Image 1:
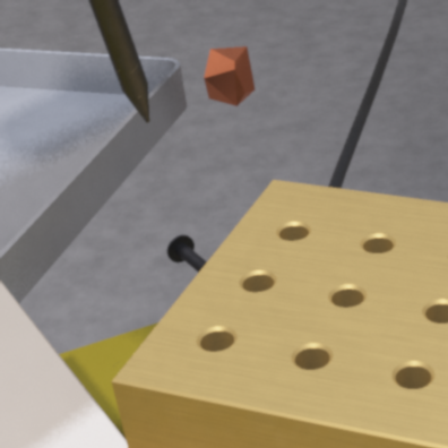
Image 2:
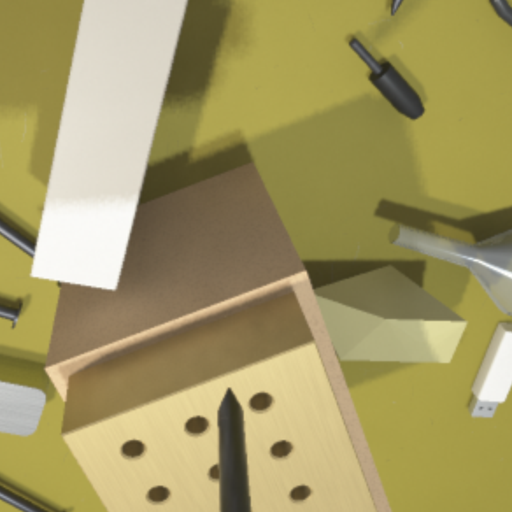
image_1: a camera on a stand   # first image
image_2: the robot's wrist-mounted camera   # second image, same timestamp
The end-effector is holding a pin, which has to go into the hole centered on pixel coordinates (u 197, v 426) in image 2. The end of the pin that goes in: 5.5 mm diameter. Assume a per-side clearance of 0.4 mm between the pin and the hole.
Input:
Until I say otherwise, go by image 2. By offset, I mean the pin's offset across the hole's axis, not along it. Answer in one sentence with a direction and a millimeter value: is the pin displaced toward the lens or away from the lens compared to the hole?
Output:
It is displaced 32.0 mm toward the lens.

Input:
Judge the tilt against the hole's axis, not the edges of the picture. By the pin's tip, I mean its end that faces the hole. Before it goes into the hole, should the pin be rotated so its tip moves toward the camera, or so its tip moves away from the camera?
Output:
It should be rotated so its tip moves toward the camera.

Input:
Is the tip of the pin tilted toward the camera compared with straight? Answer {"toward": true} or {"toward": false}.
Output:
{"toward": false}

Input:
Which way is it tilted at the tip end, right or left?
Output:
right

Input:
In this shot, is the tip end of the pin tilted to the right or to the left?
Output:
It's tilted to the right.

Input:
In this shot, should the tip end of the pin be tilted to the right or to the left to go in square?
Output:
It should be tilted to the left.

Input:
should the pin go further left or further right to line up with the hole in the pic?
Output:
further left
